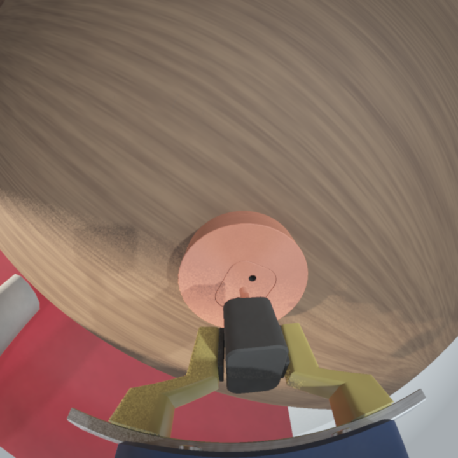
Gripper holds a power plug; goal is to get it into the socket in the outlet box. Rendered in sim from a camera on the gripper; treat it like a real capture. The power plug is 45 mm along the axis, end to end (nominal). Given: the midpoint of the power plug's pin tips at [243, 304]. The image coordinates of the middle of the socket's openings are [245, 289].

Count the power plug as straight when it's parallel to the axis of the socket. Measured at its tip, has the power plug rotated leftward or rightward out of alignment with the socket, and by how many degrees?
Leftward, 3°
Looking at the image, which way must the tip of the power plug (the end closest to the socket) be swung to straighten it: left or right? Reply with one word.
right
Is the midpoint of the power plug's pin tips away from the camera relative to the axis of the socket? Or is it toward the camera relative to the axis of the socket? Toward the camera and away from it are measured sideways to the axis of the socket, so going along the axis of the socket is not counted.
Toward
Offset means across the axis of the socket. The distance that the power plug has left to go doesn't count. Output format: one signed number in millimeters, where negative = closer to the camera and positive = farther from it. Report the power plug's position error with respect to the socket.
-5.1
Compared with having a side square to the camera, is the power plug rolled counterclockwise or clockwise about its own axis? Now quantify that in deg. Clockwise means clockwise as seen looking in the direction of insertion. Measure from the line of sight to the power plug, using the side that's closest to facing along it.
9° clockwise
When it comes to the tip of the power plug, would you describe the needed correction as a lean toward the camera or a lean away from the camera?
Toward
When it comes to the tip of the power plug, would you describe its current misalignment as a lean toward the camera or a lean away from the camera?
Away
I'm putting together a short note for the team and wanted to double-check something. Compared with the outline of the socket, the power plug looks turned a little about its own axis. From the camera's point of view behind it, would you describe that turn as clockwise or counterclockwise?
Counterclockwise
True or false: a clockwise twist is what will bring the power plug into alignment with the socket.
True
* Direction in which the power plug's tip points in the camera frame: [-0.04, -0.29, 0.96]
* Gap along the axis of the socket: 19.1 mm
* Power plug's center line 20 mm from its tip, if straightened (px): [245, 332]
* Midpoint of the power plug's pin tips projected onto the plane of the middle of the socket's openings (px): [241, 283]
